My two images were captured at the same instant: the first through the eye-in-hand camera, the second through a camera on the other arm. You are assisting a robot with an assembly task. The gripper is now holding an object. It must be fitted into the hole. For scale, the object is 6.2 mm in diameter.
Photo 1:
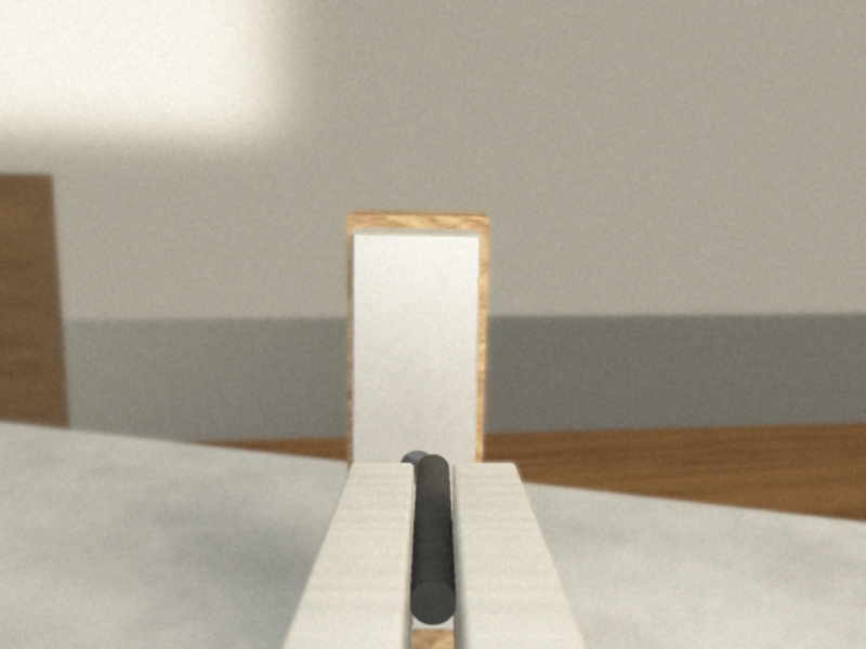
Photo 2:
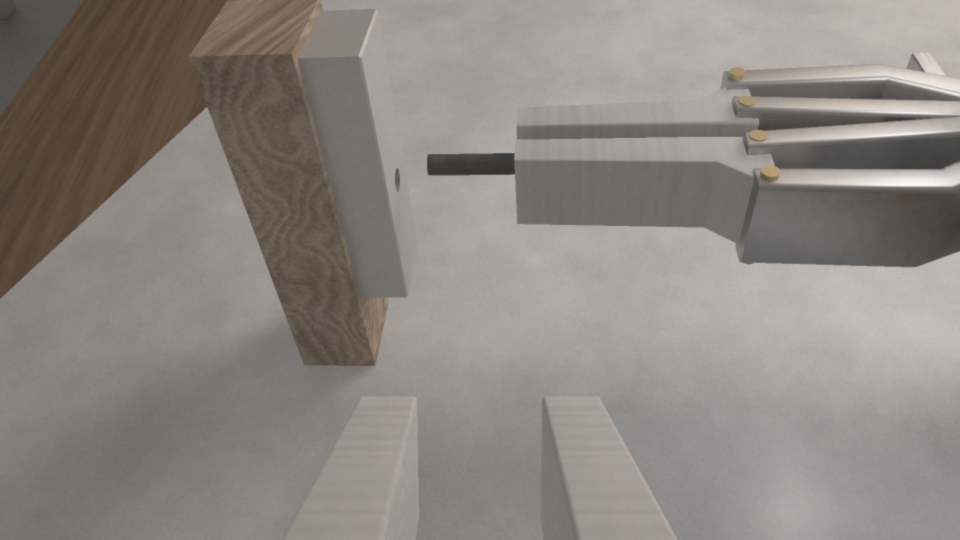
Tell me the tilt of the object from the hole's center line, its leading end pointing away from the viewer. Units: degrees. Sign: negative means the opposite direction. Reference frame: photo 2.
0
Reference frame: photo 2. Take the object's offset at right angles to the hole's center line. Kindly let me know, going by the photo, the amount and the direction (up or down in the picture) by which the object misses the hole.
Up, 4.3 mm
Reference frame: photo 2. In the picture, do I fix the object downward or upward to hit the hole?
Fix it downward in the picture.
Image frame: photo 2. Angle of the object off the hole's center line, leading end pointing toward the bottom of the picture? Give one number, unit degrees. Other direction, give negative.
0
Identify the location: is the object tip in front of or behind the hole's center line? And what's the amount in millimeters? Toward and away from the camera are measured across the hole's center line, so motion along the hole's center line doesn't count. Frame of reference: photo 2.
Behind, 0.6 mm
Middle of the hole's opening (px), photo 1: [417, 467]
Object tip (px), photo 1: [432, 469]
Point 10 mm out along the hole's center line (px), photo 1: [416, 486]
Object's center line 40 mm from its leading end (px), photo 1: [432, 572]
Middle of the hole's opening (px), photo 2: [397, 180]
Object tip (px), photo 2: [428, 164]
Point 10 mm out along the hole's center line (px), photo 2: [431, 179]
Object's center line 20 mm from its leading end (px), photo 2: [496, 164]
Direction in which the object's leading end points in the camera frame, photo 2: [-1.00, 0.00, 0.10]
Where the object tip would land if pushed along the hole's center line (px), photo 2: [397, 165]
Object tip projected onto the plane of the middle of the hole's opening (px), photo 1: [432, 453]
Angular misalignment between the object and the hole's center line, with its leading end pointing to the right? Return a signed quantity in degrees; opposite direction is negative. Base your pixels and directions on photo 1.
0
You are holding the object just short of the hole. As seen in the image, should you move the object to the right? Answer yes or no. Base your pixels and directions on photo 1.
No
